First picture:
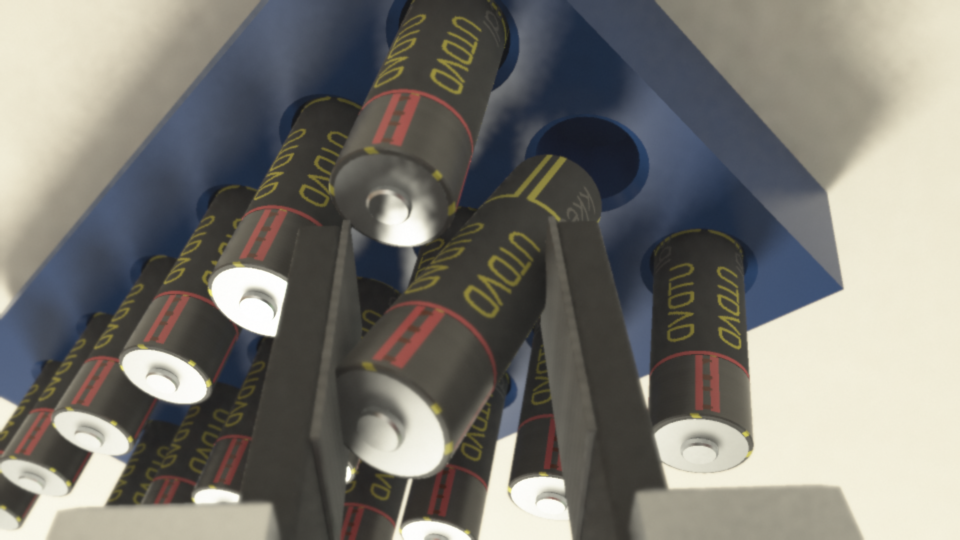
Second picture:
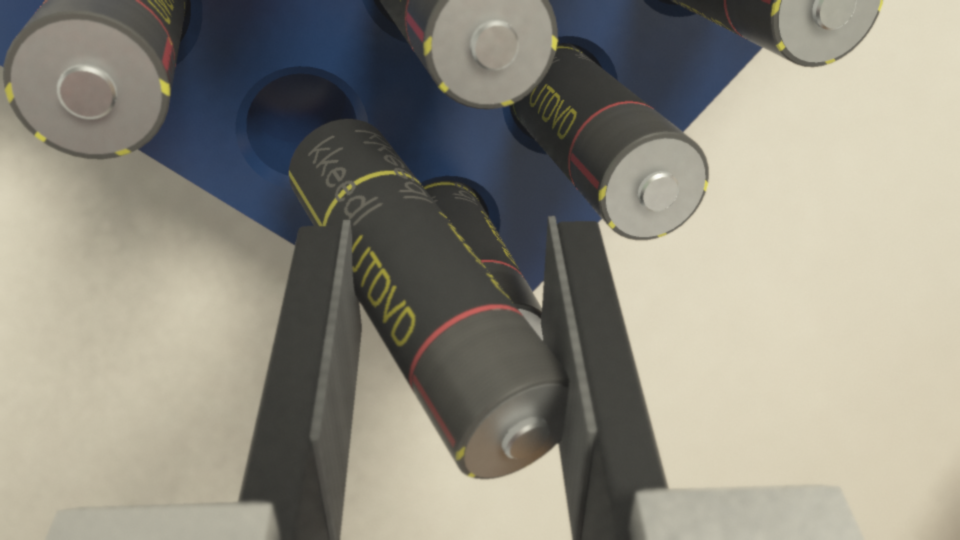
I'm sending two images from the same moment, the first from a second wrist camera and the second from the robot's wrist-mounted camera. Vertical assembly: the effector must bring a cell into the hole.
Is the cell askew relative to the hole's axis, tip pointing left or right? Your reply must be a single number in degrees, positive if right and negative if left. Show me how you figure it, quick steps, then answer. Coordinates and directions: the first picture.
Tip at (553, 200)
50 mm back along its center line: (383, 425)
If it were straight, that would be at (498, 518)
The difference has a component of 122.2 px left
At about 10.05 px/mm, that's 122.2 / 10.05 = 12.2 mm
Its rear end leans asin(12.2 / 50) = 14° that way, so its tip points right
Answer: +14
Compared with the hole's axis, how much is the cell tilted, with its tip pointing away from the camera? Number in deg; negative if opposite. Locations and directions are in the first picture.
+11
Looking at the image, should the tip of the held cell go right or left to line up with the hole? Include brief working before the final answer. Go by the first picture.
Tip at (553, 200), hole at (586, 166)
Gap along the axis ≈ 10.3 mm
Pushed straight in, it lands at (561, 156)
Its miss has a component of 25.8 px left
Scale that way ≈ 6.64 px/mm
Offset = 25.8 / 6.64 = 3.9 mm
Answer: Right
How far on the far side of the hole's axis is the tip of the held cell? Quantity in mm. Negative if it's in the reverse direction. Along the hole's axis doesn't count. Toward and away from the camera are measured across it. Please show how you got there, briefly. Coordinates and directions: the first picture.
The first picture: tip at (553, 200), hole at (586, 166)
The second picture: tip at (338, 164), hole at (303, 130)
Let g be the gap along the axis, d the offset away from the first picture's camera, and s the offset to the right in the first picture
s ≈ -3.9 mm
In the first picture it looks 5.3 mm out along the axis: 0.62 g + 0.79 d + 0.02 s = 5.3
In the second picture it looks 5.2 mm out along the axis: 0.35 g - 0.93 d - 0.12 s = 5.2
Solving: g = 10.2 mm, d = -1.2 mm
Answer: -1.2
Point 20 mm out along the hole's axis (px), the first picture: (573, 257)
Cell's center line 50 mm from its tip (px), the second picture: (522, 432)
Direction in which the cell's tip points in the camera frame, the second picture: [-0.47, -0.62, 0.63]
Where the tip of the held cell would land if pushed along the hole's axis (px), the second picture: (331, 136)
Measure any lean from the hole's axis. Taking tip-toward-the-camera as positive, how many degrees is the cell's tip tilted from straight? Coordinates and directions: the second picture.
14 degrees
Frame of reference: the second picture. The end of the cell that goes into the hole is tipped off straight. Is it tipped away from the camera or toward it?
toward
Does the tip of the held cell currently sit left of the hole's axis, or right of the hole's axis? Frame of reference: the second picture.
Right
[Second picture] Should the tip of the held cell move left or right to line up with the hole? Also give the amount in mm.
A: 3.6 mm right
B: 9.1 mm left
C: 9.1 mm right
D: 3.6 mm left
D
